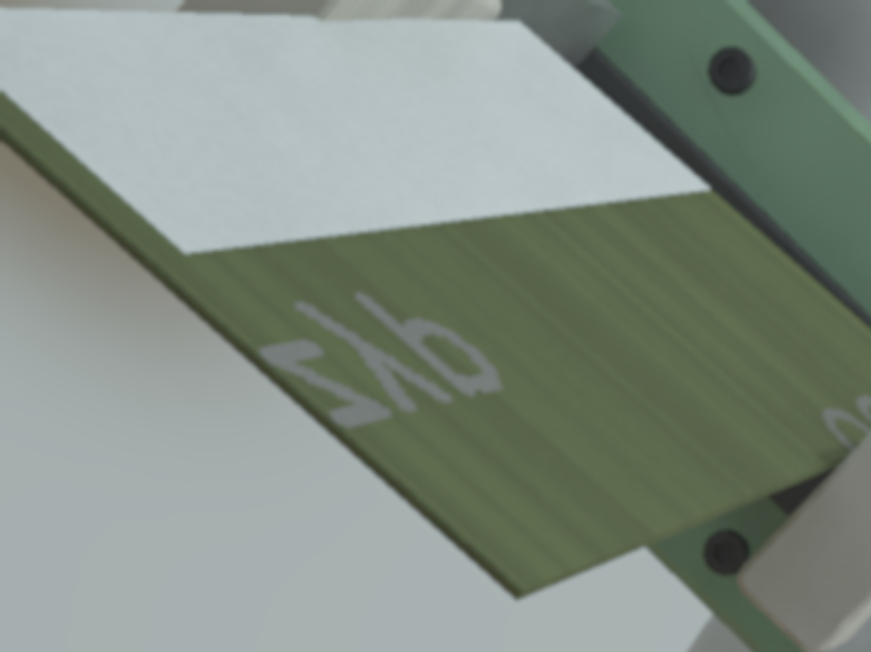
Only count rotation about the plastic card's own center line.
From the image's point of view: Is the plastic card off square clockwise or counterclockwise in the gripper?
Counterclockwise
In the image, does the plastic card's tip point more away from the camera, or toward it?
Toward
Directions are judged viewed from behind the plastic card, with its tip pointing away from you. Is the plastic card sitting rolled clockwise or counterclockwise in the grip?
Clockwise
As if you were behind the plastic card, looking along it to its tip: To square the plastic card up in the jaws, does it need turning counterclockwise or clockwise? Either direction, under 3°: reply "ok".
Counterclockwise
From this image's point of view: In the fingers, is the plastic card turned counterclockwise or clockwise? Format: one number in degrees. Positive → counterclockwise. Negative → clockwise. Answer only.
4
